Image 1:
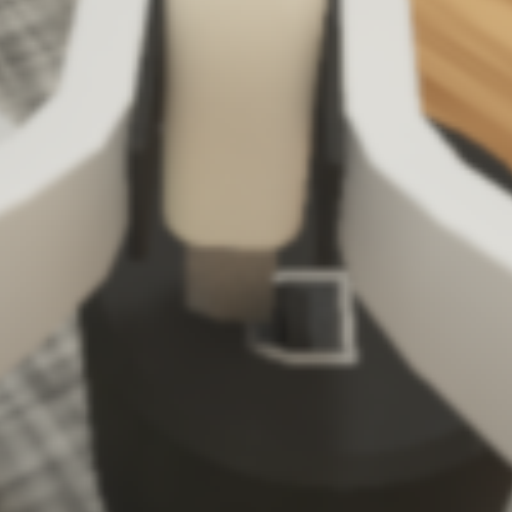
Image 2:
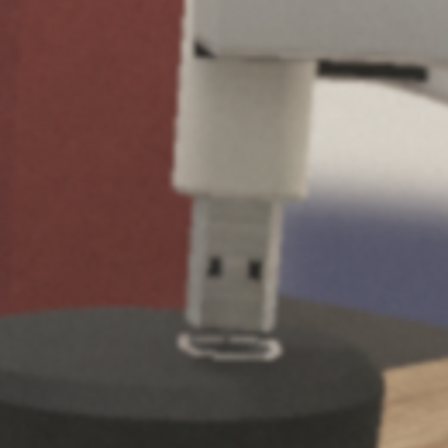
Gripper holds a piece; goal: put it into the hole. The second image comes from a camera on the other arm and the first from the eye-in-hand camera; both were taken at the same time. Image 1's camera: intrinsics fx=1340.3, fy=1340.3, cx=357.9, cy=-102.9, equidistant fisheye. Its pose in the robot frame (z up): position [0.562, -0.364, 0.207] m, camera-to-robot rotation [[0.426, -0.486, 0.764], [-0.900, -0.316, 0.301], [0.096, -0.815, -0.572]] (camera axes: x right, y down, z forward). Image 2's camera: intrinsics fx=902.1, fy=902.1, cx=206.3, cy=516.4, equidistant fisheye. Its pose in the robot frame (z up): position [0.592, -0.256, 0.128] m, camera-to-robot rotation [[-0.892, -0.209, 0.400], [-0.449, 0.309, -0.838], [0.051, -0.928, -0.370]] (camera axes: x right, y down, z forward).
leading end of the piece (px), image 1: [229, 285]
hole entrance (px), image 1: [298, 315]
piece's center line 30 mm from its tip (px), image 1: [243, 28]
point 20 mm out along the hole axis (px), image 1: [315, 163]
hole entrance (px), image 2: [230, 347]
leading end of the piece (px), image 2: [229, 325]
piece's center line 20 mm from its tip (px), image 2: [244, 109]
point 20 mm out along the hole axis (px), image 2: [243, 148]
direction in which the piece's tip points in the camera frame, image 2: [-0.07, 0.93, 0.37]
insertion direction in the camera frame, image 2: [-0.06, 0.93, 0.37]
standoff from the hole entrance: 3 mm
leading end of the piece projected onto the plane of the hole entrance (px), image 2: [227, 359]
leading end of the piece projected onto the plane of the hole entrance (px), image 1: [228, 307]
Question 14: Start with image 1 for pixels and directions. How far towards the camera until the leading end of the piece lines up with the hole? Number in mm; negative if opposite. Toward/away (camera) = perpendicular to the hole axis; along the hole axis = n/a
0
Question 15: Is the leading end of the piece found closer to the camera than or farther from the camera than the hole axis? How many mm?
0 mm
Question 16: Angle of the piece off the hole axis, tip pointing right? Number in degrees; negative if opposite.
0
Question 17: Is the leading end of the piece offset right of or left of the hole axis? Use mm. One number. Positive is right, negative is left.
-6
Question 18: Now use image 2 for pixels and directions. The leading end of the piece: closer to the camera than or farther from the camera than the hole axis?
closer
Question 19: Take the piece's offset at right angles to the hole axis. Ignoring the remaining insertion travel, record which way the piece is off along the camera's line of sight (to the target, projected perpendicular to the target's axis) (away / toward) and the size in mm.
Toward, 6 mm
